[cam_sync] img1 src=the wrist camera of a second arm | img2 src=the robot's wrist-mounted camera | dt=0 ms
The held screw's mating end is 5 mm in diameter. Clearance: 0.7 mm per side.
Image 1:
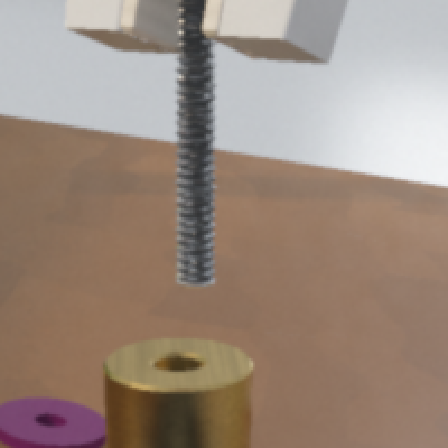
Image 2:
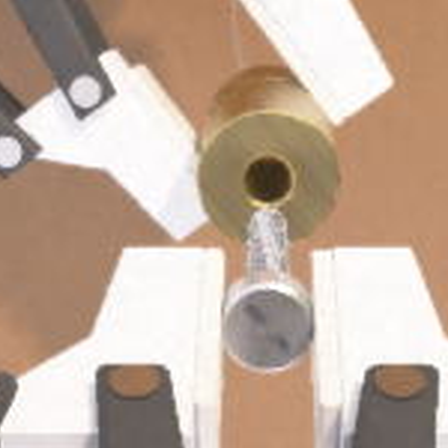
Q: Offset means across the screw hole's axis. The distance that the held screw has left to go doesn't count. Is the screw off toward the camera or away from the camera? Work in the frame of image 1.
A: away from the camera

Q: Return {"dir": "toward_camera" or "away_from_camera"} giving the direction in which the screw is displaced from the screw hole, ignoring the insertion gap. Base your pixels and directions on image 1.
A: {"dir": "away_from_camera"}

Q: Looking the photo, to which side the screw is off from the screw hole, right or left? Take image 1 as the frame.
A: Right
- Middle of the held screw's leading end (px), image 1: [195, 283]
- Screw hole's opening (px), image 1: [178, 361]
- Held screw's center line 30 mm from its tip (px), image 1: [196, 22]
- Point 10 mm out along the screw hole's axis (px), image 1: [177, 284]
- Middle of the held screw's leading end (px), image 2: [267, 226]
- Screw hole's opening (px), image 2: [267, 181]
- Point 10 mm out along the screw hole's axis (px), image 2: [267, 199]
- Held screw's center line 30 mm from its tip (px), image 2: [267, 300]
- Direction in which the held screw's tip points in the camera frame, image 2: [0.00, -0.23, 0.97]
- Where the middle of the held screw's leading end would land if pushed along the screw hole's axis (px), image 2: [267, 207]
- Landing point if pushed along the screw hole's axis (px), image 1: [195, 353]
